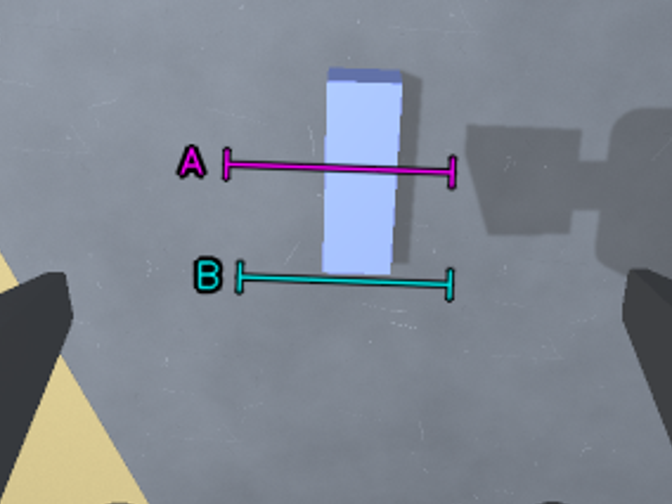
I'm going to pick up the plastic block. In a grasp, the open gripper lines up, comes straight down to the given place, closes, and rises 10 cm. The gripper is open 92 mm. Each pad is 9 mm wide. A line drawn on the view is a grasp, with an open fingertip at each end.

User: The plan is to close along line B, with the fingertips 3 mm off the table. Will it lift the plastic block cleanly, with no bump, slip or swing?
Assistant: No
